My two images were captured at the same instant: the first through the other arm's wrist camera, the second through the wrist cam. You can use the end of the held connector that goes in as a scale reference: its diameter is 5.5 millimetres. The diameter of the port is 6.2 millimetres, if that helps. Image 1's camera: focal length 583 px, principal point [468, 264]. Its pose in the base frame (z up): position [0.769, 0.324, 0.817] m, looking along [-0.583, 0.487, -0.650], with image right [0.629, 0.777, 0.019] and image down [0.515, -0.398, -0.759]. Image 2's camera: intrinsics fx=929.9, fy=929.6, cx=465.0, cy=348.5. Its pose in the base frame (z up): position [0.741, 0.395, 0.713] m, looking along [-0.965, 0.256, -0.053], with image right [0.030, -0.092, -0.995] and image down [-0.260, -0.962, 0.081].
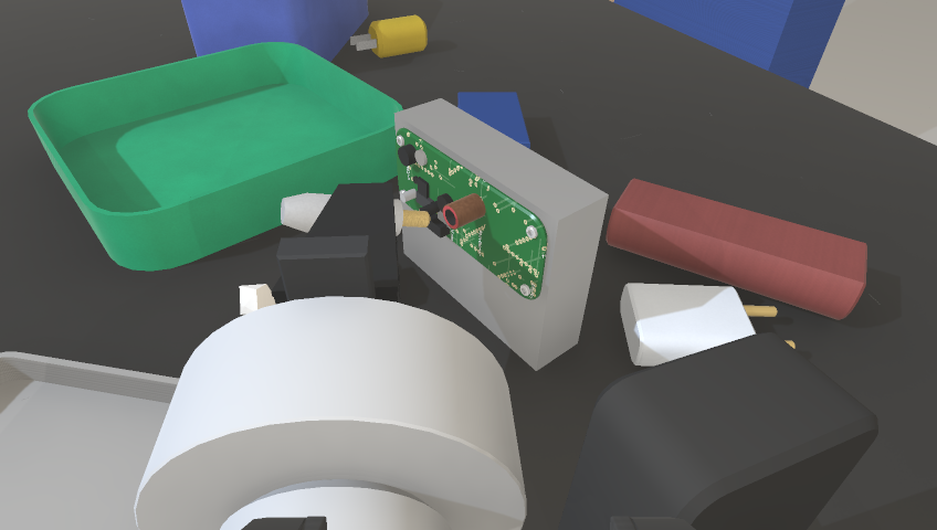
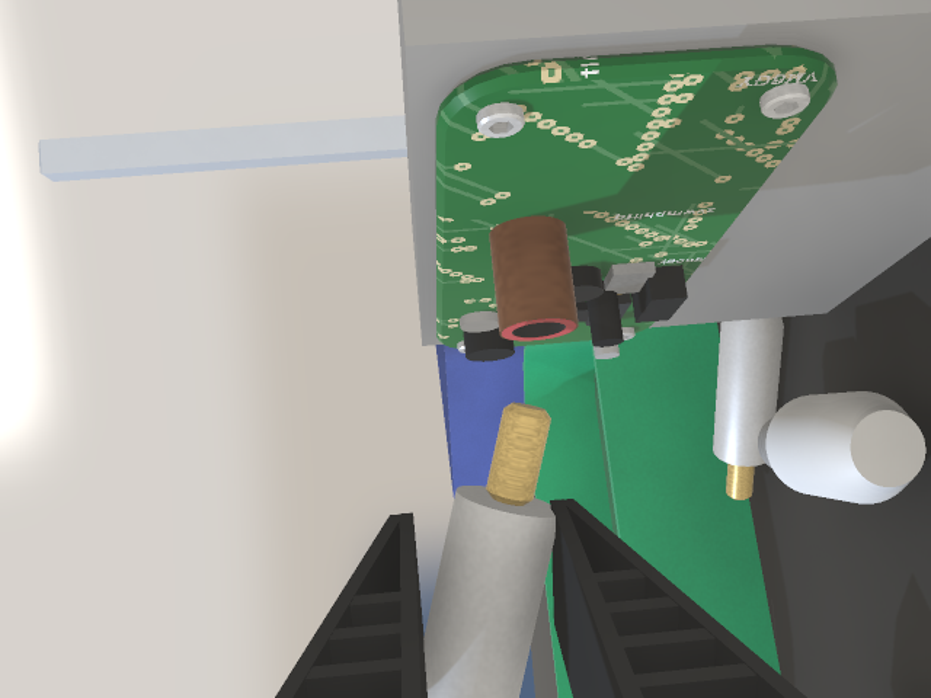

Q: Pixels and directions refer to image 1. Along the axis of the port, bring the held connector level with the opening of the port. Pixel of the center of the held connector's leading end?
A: [447, 210]

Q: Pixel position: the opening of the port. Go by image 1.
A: [450, 217]

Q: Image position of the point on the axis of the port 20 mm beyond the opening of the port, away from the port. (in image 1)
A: [402, 239]

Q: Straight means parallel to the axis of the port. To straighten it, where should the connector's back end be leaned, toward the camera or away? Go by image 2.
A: It should be leaned toward the camera.

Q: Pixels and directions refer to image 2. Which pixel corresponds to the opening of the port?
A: [538, 329]

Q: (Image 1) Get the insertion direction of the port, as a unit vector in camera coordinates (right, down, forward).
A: [0.78, -0.40, 0.49]

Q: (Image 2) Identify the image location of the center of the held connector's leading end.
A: [528, 406]

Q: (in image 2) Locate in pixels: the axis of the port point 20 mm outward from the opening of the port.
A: [559, 507]

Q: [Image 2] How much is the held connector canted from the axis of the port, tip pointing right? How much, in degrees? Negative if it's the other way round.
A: +19

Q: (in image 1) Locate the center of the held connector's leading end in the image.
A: [428, 219]

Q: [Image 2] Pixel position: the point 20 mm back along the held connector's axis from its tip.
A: [491, 577]

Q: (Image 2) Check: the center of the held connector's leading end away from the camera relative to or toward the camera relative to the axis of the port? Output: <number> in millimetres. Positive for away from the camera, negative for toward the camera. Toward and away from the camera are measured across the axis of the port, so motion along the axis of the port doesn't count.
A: +1.3

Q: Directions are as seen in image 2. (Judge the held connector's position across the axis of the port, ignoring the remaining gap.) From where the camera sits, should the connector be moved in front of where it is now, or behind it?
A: in front

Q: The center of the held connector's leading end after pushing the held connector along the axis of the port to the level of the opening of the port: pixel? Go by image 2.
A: [520, 334]

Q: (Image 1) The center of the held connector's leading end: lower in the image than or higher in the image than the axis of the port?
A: Higher

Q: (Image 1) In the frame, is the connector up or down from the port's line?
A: It's up from the line in the frame.

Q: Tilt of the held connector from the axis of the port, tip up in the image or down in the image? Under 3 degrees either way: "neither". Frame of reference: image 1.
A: Down

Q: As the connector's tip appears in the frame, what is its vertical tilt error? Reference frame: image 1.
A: Tip tilted down
